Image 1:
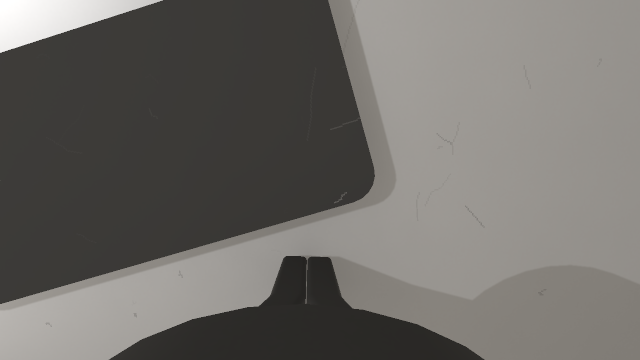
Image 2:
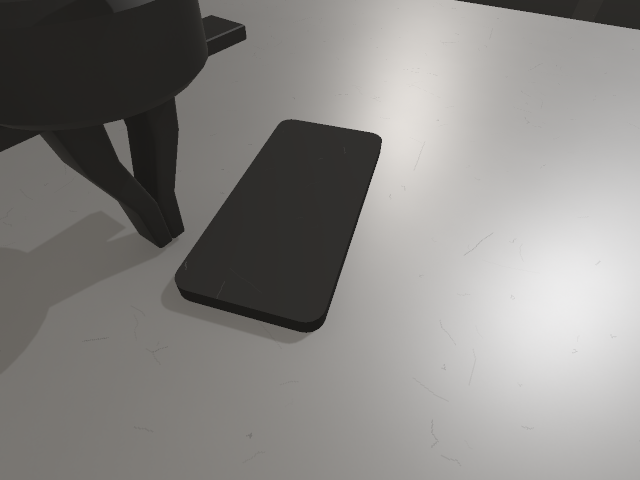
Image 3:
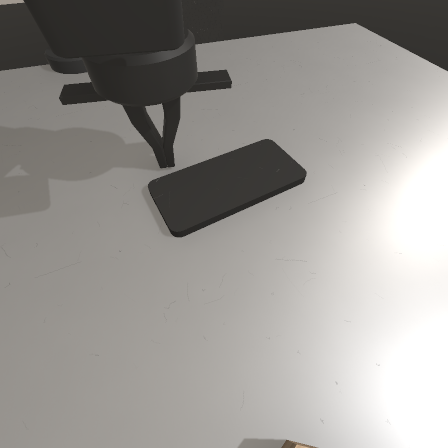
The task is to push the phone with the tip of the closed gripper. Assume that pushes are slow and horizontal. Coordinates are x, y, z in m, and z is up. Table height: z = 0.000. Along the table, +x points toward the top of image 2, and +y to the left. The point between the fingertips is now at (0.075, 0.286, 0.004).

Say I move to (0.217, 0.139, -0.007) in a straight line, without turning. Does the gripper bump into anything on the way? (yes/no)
yes
